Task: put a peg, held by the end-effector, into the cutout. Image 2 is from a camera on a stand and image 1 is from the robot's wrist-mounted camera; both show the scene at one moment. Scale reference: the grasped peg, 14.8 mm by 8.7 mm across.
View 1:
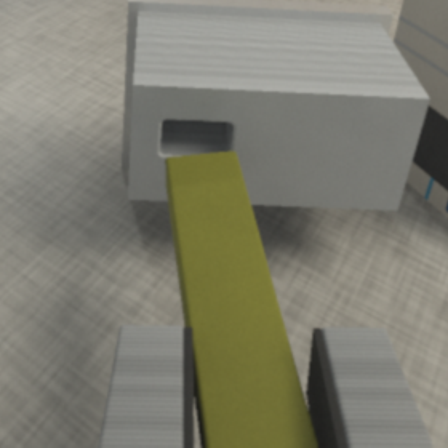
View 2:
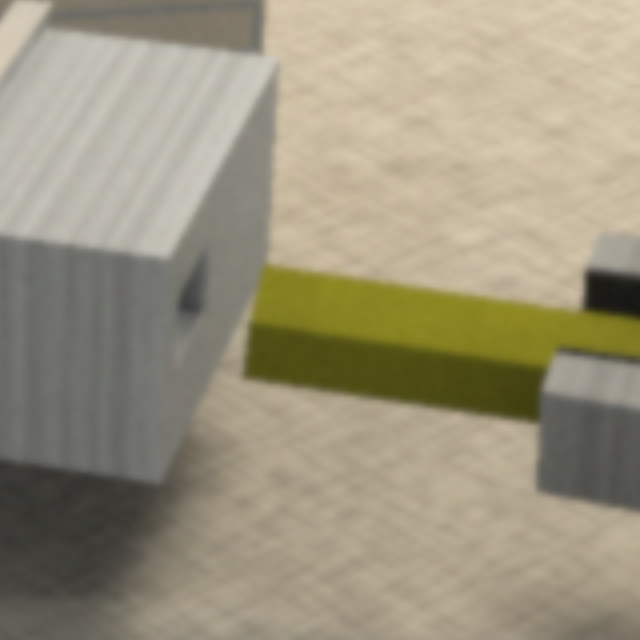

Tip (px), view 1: (200, 169)
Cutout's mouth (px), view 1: (196, 140)
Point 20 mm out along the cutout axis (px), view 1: (201, 209)
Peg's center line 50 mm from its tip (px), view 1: (256, 441)
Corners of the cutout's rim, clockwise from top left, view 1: (161, 120), (234, 123), (230, 158), (159, 155)
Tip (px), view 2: (253, 321)
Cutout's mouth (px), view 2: (192, 305)
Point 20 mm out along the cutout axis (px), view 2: (348, 328)
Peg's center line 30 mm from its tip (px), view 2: (491, 357)
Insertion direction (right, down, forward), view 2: [-0.96, -0.15, 0.24]
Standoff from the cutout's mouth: 8 mm
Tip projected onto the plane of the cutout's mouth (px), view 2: (193, 312)
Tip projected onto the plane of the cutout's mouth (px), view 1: (198, 144)
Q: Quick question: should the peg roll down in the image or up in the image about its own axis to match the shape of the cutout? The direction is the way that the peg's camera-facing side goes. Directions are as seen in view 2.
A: Up
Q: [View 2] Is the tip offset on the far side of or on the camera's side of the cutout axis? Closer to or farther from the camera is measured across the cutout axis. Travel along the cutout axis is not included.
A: Far side
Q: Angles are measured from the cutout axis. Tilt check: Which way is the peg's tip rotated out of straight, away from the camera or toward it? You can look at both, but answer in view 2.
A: The tip is rotated 7° toward the camera.
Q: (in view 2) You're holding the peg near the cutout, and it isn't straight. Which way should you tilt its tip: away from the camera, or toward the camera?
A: away
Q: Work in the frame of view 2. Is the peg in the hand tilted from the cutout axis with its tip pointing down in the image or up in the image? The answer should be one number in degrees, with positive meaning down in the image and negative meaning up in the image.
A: 0
